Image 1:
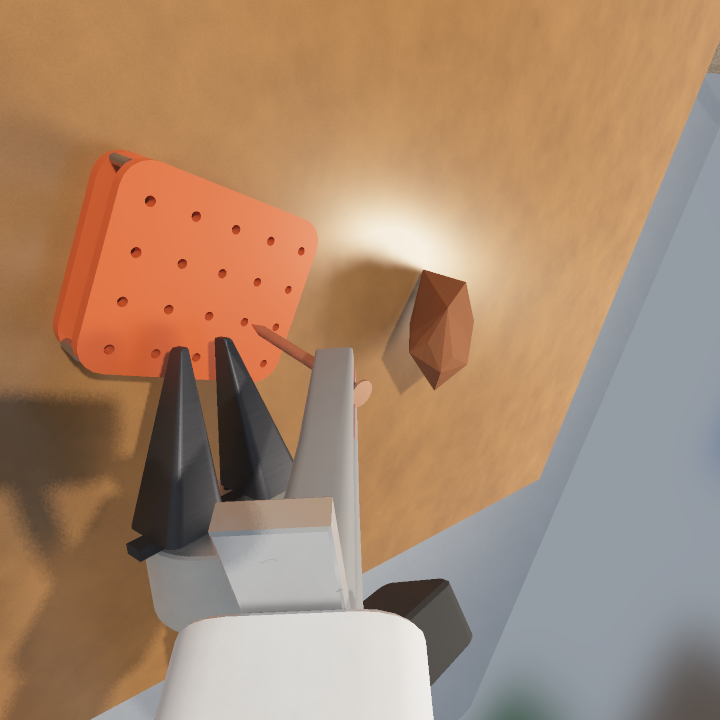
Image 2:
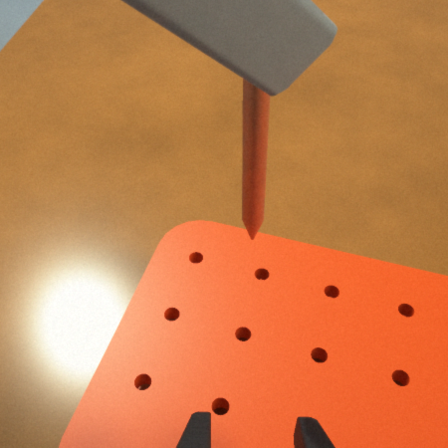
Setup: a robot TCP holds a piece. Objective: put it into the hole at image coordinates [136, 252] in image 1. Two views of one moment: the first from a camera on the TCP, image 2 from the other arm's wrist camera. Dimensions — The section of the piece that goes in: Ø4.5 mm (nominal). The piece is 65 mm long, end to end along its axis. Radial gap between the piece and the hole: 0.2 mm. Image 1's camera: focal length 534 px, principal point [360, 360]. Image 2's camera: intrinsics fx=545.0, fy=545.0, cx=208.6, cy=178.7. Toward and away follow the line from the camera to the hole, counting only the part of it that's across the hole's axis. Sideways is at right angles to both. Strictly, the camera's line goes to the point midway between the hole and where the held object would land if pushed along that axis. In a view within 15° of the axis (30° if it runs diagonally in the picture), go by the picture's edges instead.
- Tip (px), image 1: [252, 324]
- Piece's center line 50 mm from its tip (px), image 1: [332, 375]
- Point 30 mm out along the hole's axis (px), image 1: [170, 272]
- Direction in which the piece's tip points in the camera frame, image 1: [-0.69, -0.40, 0.60]
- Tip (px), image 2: [252, 238]
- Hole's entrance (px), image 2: [171, 314]
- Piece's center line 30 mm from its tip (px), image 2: [255, 131]
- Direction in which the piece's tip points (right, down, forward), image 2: [0.04, 0.71, 0.71]
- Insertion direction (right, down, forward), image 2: [0.02, 0.72, 0.70]
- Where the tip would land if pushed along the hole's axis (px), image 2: [245, 365]
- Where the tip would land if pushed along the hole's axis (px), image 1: [183, 284]
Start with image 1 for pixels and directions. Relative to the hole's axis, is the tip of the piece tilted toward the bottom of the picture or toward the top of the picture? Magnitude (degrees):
Up, 1 degree
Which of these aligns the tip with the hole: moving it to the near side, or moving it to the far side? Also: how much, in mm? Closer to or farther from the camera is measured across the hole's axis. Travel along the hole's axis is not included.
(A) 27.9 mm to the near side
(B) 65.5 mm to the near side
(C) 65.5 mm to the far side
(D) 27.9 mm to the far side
A
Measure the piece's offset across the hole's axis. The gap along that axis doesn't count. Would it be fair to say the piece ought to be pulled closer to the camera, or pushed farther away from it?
pulled
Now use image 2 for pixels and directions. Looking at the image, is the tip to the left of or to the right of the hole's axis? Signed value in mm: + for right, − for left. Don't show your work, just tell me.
21.3
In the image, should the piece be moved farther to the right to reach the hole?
No
